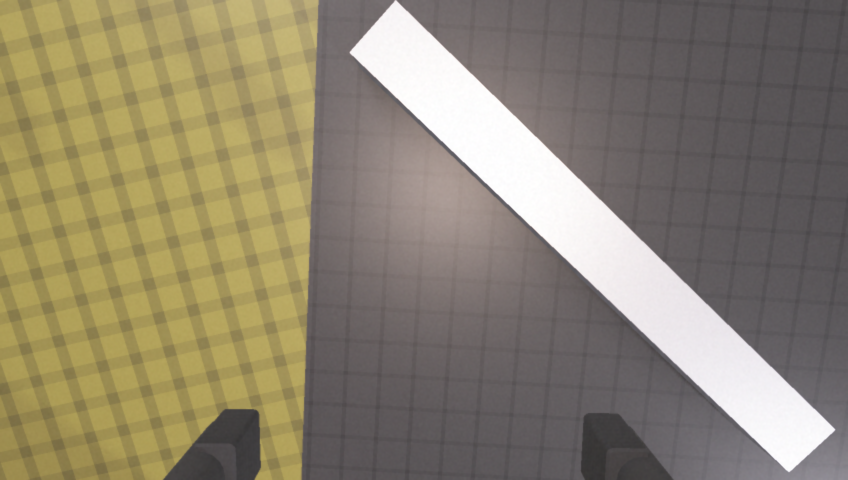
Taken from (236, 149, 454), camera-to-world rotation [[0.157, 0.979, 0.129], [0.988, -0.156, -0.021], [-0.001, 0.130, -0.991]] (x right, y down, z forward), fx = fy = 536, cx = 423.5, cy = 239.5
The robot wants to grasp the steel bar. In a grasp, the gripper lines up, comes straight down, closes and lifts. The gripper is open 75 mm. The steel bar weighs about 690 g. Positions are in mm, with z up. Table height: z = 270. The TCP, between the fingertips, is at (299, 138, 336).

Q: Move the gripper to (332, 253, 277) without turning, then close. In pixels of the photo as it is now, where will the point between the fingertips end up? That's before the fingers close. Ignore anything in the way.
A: (761, 395)

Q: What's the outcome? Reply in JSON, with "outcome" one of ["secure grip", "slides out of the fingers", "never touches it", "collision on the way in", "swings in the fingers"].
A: {"outcome": "swings in the fingers"}
